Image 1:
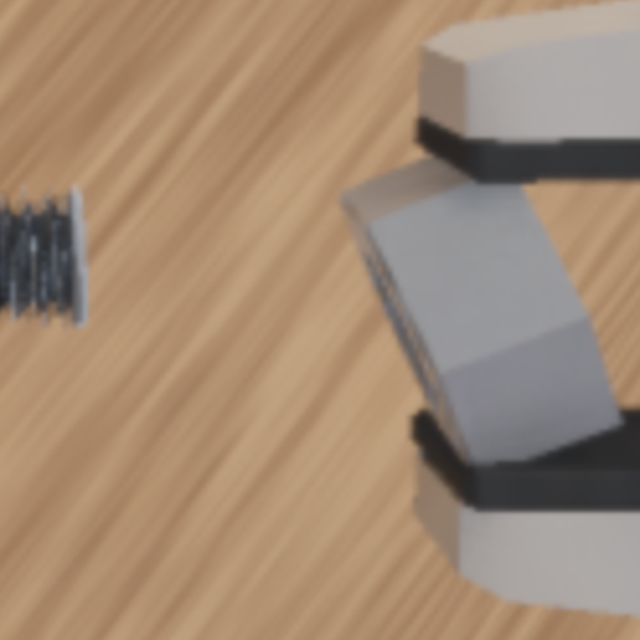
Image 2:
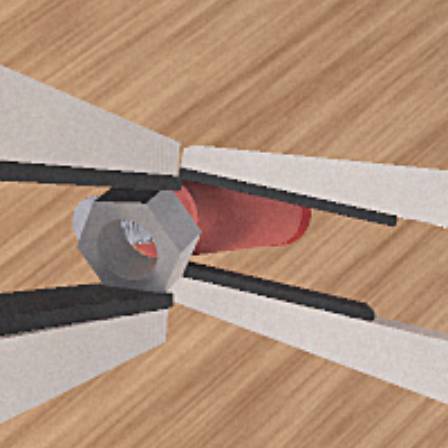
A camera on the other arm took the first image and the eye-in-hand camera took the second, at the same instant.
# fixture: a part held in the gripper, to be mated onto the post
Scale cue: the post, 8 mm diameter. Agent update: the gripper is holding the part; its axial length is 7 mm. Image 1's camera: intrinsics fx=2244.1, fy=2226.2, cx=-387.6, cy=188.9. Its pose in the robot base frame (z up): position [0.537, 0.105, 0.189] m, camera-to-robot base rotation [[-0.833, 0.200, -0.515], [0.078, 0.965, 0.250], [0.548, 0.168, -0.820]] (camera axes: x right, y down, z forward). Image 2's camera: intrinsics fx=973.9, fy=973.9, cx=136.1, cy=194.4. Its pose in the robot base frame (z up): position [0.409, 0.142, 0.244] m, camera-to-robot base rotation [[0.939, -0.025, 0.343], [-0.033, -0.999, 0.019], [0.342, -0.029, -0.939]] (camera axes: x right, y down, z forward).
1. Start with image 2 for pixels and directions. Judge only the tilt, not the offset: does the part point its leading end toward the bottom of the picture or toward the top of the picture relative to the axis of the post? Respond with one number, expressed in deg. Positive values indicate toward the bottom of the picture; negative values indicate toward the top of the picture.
-22
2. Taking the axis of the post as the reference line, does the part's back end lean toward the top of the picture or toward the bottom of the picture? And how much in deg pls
22° down
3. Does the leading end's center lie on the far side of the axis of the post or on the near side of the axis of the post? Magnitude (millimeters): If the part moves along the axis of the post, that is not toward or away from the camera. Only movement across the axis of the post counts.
17 mm to the near side
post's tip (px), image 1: (82, 257)
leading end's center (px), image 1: (401, 332)
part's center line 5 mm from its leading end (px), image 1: (507, 291)
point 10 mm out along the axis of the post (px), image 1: (272, 251)
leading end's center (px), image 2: (150, 228)
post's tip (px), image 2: (93, 221)
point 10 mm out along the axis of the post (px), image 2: (56, 223)
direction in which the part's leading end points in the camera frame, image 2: [0.45, -0.37, 0.82]
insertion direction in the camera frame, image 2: [0.48, 0.00, 0.88]
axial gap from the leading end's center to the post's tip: 13 mm
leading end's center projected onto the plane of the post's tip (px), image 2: (194, 225)
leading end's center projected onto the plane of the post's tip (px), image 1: (104, 341)
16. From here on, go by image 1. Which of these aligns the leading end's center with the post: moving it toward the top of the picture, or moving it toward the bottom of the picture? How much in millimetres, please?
4 mm up
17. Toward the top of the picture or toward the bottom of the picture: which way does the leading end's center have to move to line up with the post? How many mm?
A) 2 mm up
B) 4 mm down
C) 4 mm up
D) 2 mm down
C
